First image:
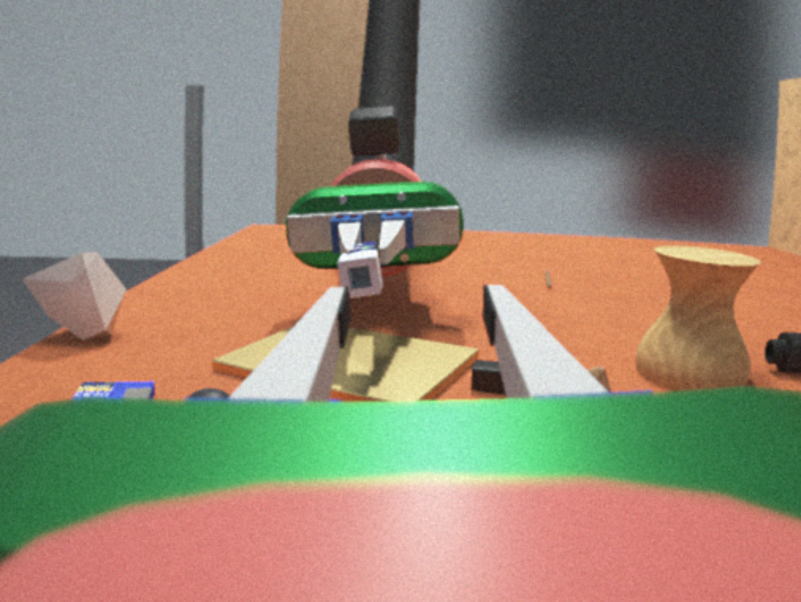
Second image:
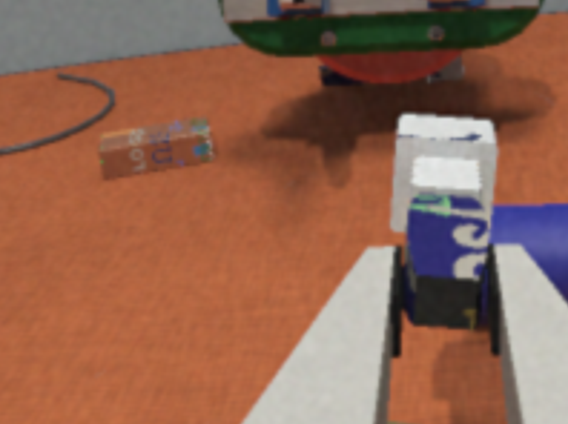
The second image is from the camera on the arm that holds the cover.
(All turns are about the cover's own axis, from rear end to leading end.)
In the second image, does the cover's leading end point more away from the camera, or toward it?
Away
